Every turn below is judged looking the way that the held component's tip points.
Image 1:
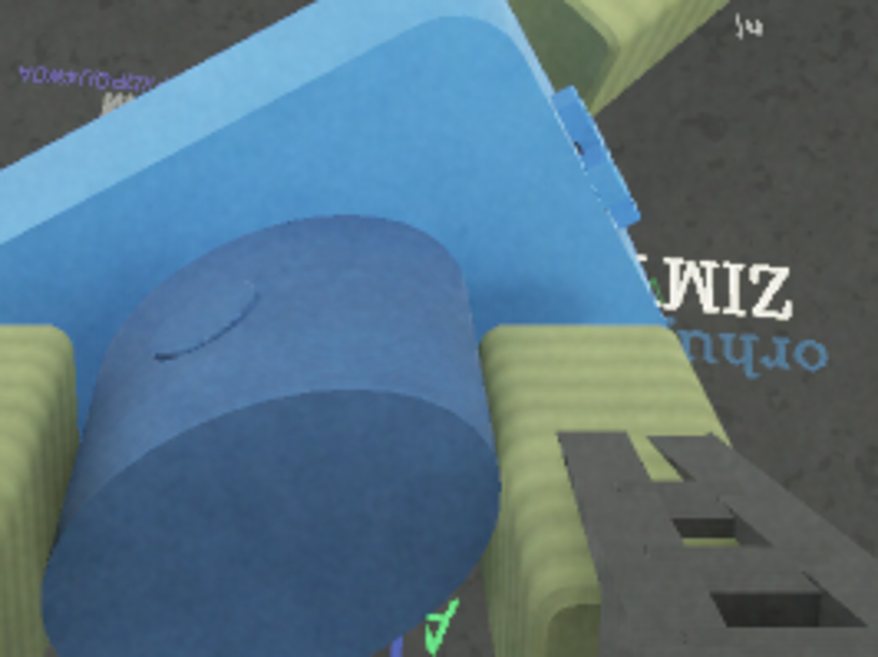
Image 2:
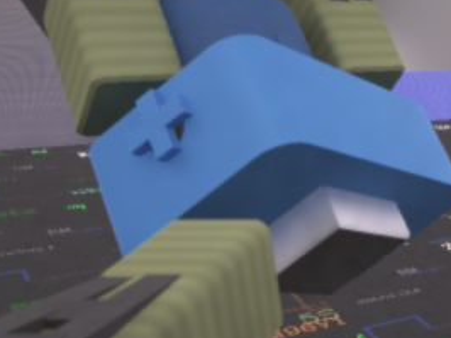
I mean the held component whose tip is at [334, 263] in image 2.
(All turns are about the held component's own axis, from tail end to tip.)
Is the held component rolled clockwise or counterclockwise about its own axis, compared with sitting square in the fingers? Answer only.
Counterclockwise
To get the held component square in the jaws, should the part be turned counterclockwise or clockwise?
Clockwise
